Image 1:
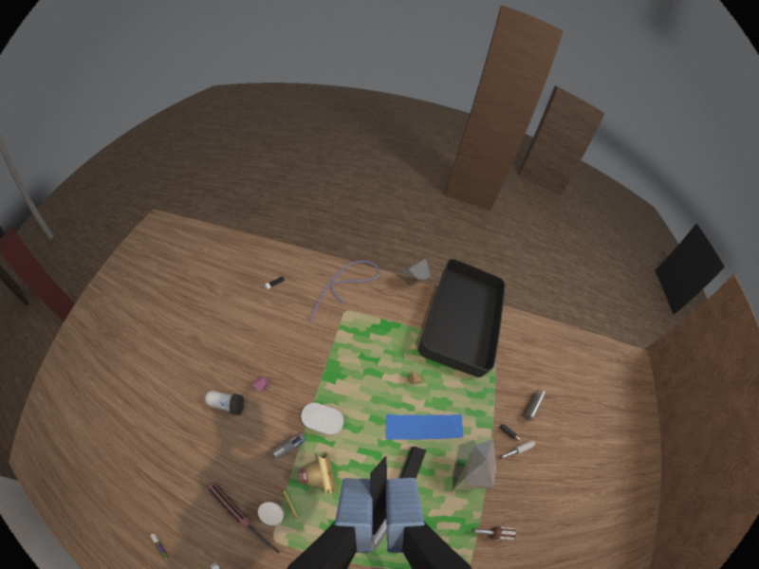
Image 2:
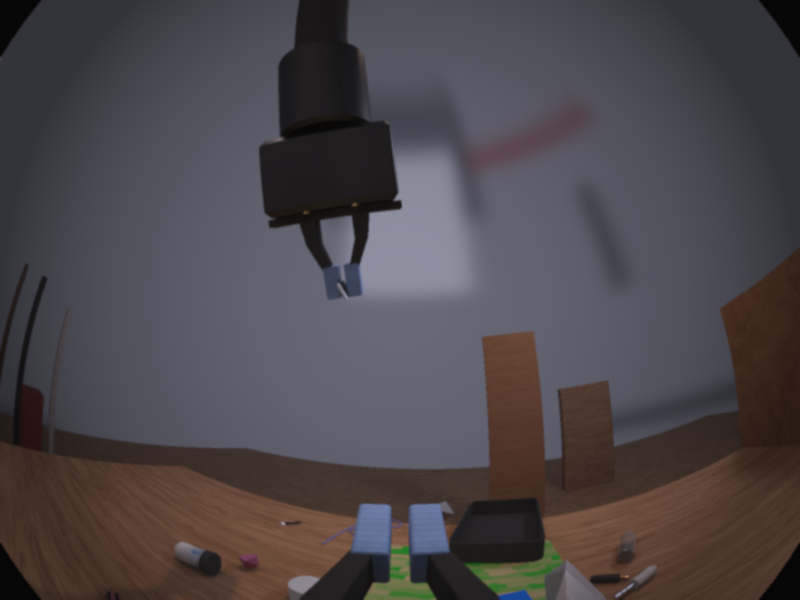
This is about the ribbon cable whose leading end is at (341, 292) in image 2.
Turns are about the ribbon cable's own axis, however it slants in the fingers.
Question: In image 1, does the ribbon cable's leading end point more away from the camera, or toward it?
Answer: away

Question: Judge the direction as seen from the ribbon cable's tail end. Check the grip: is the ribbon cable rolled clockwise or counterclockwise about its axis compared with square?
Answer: clockwise

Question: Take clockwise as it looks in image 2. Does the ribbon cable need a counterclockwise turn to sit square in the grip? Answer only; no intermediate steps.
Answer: no

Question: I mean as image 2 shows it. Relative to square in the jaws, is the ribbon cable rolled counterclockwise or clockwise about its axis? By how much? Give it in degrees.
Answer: counterclockwise, 23 deg

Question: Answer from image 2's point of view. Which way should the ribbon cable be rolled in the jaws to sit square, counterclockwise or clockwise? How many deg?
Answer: clockwise, 23 deg
